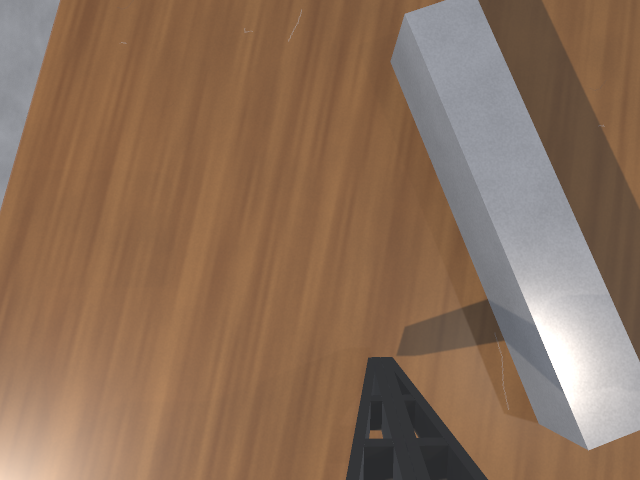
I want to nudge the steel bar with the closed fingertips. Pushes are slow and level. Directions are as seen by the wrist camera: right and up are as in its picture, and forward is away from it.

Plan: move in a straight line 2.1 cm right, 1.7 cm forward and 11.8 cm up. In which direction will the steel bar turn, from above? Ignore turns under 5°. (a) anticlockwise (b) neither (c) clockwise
c
